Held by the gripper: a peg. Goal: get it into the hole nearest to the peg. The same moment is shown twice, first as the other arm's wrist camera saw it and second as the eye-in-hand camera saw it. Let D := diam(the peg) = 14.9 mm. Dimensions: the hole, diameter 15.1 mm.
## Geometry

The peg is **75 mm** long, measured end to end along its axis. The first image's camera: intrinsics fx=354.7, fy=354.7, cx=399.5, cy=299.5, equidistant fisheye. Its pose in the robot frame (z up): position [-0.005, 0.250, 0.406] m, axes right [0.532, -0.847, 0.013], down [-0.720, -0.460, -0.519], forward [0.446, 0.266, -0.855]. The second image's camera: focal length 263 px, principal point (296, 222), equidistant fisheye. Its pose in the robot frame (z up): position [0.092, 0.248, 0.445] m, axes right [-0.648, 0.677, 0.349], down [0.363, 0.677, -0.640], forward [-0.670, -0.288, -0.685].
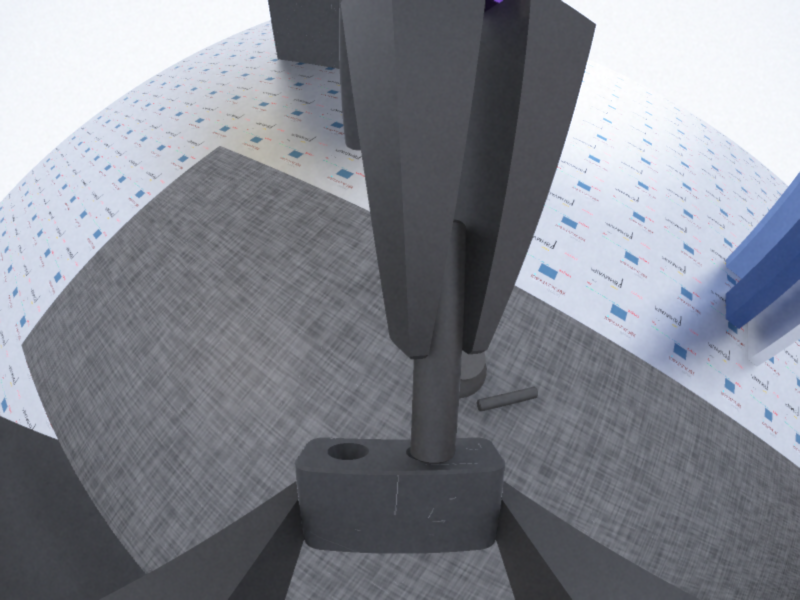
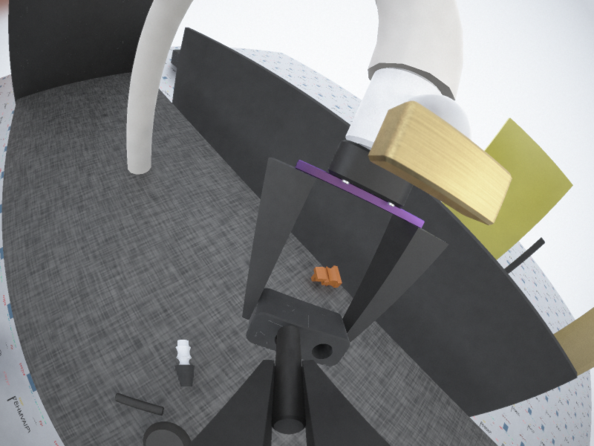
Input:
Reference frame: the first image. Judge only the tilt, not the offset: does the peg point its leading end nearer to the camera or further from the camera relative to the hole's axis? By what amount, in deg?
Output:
2.8° further
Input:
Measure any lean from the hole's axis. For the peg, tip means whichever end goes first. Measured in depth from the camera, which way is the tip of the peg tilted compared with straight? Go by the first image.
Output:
Away from the camera
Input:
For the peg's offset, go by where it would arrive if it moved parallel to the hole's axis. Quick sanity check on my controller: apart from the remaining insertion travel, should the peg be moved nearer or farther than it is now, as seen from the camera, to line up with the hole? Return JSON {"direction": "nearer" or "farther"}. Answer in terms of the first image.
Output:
{"direction": "farther"}
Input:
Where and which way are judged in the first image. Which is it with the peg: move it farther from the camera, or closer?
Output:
Move it farther from the camera, 8 mm.
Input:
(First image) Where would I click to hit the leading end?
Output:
(432, 454)
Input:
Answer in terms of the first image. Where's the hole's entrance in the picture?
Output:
(427, 451)
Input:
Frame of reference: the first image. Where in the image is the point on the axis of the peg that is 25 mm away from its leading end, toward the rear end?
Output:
(436, 384)
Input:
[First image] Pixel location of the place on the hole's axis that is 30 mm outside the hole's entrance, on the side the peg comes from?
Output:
(428, 371)
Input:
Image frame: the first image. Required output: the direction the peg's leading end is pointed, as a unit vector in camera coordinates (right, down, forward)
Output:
[-0.02, 1.00, 0.06]
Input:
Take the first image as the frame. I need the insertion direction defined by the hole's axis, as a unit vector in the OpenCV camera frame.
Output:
[0.00, 1.00, 0.01]
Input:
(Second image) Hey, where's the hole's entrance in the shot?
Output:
(285, 340)
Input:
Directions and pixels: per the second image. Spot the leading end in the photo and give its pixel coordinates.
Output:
(288, 333)
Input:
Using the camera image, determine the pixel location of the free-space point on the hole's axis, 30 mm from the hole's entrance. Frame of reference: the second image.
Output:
(285, 371)
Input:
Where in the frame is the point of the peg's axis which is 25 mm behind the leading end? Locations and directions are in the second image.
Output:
(288, 357)
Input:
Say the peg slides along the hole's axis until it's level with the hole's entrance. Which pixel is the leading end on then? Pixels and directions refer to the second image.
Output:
(288, 331)
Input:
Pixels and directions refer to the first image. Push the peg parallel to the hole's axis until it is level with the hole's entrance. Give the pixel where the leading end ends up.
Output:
(432, 461)
